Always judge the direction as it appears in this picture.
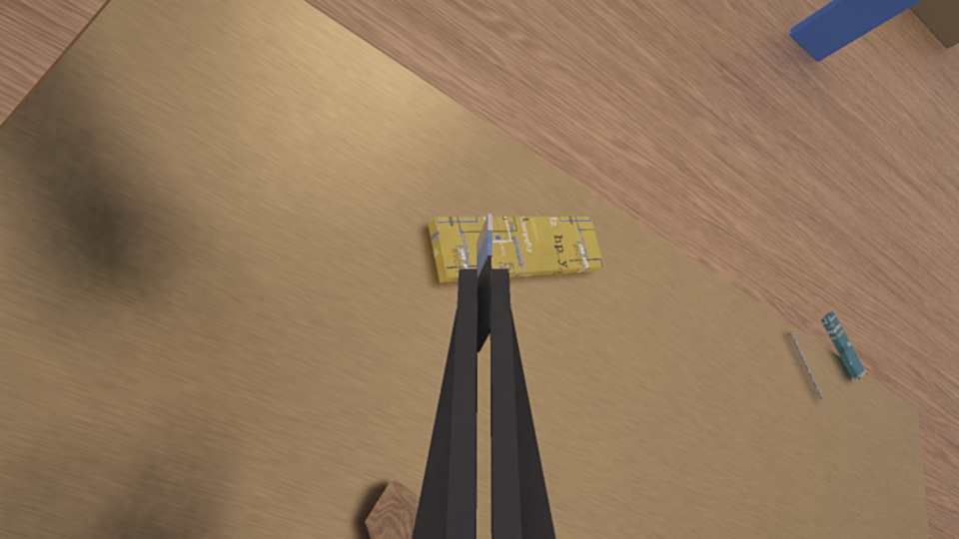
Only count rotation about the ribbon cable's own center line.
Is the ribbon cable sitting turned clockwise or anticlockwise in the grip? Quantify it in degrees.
14° clockwise

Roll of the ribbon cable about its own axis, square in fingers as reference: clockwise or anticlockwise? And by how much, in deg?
14° clockwise
